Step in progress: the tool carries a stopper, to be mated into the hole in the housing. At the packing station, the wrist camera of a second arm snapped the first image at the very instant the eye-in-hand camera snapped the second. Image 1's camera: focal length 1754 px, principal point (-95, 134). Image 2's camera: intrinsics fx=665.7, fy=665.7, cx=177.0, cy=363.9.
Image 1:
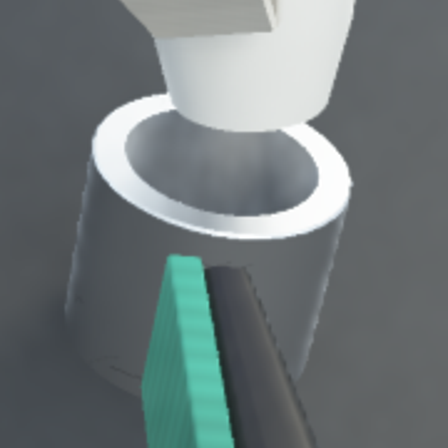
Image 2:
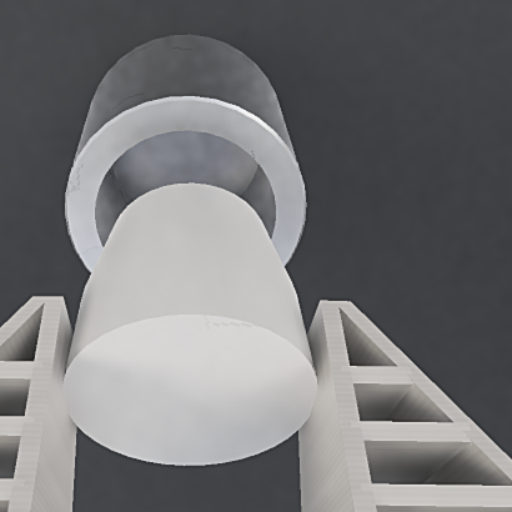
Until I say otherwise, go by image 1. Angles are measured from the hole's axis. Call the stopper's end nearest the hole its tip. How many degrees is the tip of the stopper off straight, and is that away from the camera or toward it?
2°, toward the camera
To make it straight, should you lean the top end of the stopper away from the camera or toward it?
toward
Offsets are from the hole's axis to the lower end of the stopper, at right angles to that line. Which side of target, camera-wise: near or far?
Near.
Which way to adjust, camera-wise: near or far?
Far.
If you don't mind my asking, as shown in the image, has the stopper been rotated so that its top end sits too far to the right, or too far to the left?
Its top end sits 10° too far to the left.
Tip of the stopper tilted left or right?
Right
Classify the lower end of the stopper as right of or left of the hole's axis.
right
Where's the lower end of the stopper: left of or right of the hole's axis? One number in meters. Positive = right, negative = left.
0.002
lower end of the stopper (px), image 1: (248, 95)
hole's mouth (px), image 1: (221, 159)
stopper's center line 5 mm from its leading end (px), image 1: (248, 62)
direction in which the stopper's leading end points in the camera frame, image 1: [0.08, 0.88, 0.46]
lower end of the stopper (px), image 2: (188, 248)
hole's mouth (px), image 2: (185, 219)
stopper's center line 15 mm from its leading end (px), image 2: (189, 330)
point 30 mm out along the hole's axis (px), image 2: (186, 344)
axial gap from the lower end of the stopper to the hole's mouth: 0.011 m
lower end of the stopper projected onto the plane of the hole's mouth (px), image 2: (188, 208)
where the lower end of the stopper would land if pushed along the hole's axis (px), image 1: (233, 165)
